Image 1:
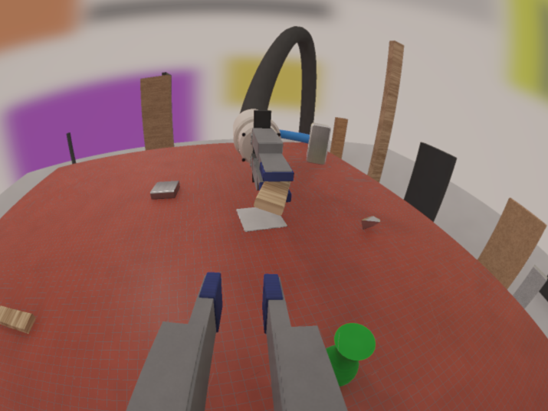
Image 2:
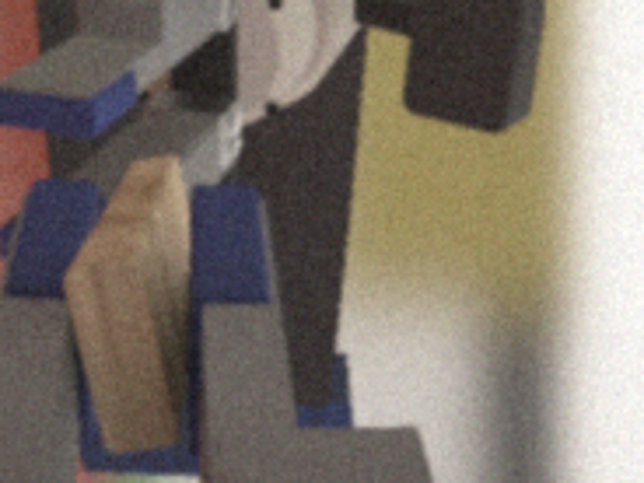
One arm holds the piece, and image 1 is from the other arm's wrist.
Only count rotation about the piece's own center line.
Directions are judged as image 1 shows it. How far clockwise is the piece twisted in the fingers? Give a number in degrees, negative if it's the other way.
13
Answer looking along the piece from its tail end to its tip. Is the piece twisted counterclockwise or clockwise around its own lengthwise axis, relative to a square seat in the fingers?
counterclockwise
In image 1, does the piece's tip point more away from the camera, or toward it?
toward
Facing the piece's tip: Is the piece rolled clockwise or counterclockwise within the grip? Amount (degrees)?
clockwise, 13 degrees
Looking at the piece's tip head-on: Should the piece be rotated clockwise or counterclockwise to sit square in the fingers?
counterclockwise
